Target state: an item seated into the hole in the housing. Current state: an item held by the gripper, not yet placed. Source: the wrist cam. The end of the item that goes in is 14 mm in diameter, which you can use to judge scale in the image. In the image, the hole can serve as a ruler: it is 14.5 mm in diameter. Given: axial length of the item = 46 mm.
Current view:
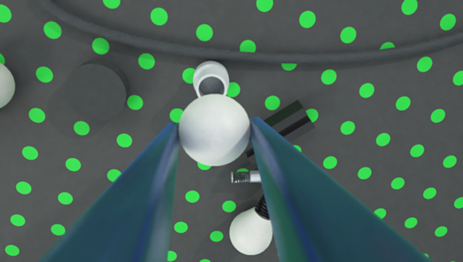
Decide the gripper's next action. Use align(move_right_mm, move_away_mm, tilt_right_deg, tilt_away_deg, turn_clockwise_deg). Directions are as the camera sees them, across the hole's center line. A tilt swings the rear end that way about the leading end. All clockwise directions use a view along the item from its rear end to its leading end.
align(0.0, 0.2, 0, 0, 0)
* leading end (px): [212, 105]
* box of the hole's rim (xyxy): [198, 76, 224, 101]
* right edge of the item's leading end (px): [226, 104]
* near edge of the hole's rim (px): [210, 76]
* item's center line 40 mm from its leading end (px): [215, 138]
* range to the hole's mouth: 21.1 cm
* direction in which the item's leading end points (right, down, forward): [-0.07, -0.39, 0.92]
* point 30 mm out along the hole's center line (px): [212, 107]
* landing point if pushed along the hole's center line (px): [211, 88]
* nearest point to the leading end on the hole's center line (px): [212, 105]
